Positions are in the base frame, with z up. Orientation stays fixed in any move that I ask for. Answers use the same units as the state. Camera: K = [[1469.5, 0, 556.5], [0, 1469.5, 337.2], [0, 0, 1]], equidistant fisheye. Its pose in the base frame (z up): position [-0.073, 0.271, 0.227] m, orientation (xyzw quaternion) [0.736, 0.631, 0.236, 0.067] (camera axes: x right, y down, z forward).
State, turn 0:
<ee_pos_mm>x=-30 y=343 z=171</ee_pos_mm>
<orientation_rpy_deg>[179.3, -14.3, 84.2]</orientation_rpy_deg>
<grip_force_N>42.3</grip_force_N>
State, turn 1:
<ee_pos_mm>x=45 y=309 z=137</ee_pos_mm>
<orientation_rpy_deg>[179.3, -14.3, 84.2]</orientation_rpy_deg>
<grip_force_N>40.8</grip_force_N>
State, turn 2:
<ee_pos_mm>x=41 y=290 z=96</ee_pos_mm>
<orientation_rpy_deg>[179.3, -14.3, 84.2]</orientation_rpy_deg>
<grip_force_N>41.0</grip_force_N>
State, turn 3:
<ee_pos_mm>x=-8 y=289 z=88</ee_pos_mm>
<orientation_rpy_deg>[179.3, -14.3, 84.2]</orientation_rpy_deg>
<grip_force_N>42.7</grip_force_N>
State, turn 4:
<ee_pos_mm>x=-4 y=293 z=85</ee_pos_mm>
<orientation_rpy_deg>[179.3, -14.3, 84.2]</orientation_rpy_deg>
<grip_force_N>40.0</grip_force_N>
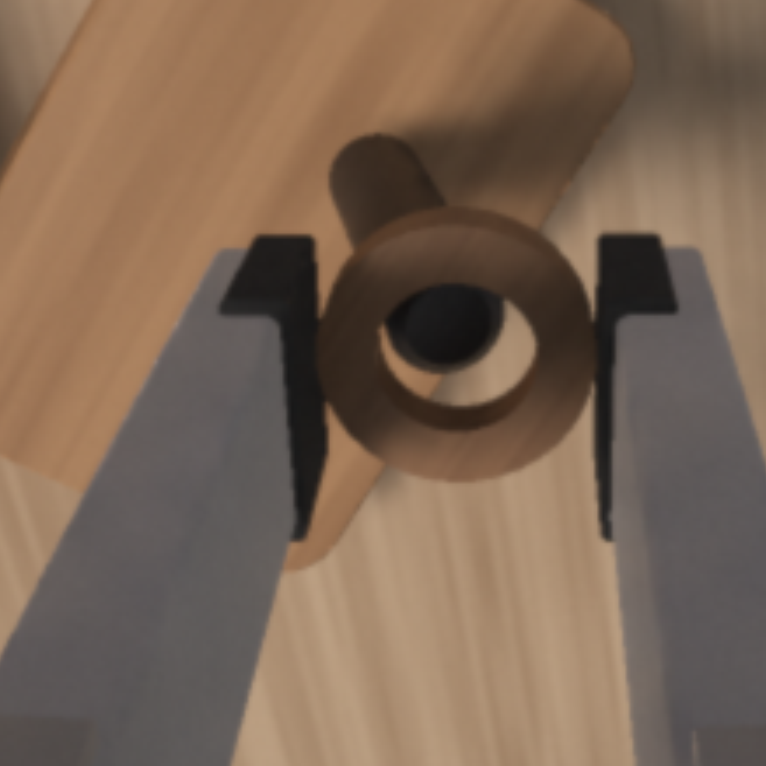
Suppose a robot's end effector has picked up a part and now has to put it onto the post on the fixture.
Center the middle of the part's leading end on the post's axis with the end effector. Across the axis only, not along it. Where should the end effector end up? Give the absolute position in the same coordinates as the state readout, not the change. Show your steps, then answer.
Now at x=-4 y=293 z=85
Move by x=1 y=0 z=0
x: -4 + 1 = -3
y: 293 + 0 = 293
z: 85 + 0 = 85
Answer: x=-3 y=293 z=85
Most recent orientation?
[179.3, -14.3, 84.2]
